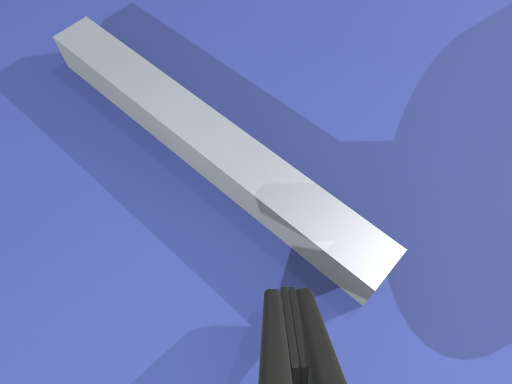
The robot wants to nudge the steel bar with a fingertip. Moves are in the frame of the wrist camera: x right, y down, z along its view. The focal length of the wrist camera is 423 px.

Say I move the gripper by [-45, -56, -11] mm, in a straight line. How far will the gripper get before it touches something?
All the way
